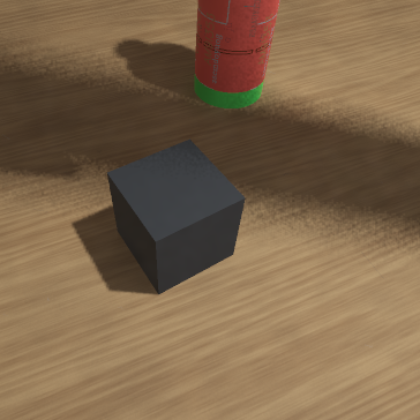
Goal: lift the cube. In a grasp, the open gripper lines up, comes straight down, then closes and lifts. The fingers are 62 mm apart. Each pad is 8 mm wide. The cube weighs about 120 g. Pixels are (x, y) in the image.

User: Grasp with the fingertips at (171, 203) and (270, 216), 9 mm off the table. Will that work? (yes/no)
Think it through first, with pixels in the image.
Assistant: Way in: a finger hits the cube at (167, 158).
Answer: no
